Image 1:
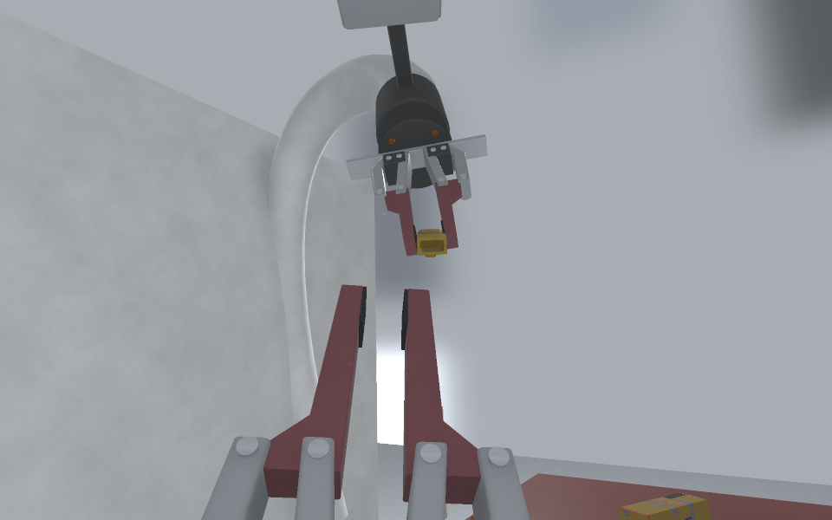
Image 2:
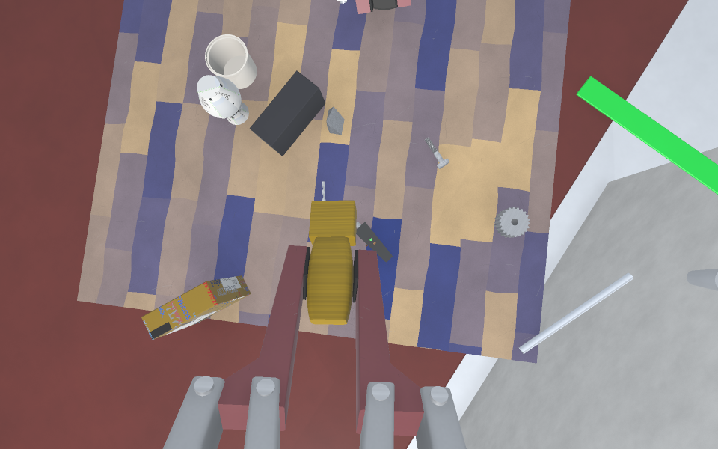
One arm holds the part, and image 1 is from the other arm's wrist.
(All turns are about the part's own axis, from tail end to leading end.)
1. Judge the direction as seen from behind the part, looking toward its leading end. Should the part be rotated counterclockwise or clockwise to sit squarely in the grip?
Clockwise
